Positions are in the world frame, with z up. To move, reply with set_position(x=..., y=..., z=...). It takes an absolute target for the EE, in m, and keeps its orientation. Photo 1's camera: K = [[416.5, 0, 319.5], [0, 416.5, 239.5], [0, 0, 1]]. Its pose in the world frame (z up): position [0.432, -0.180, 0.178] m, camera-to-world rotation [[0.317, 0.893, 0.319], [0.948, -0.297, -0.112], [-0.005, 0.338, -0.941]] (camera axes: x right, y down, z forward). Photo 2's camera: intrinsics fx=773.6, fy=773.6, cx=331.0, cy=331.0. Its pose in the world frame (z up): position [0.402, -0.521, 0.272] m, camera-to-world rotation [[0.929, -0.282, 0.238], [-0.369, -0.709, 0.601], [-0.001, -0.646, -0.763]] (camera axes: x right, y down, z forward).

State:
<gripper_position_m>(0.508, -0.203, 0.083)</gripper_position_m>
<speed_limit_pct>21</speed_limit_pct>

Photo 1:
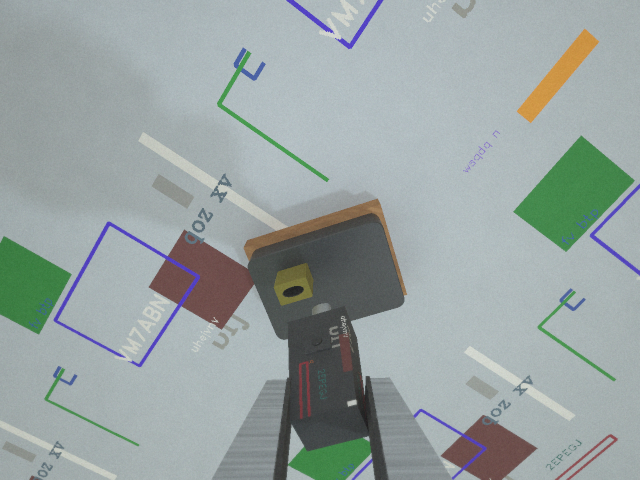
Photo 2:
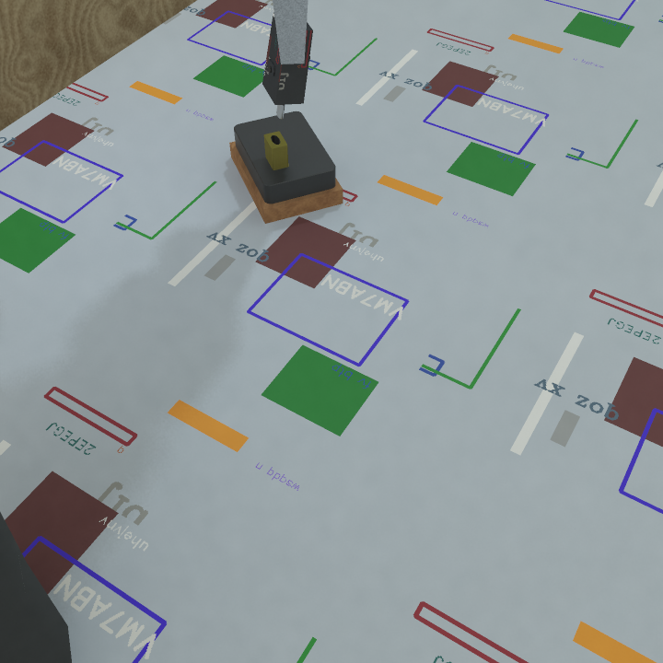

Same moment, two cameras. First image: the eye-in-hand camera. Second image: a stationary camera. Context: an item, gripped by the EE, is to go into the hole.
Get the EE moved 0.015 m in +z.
set_position(x=0.508, y=-0.203, z=0.098)
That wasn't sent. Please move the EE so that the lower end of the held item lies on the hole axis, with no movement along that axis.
set_position(x=0.502, y=-0.212, z=0.083)
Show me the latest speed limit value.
21%
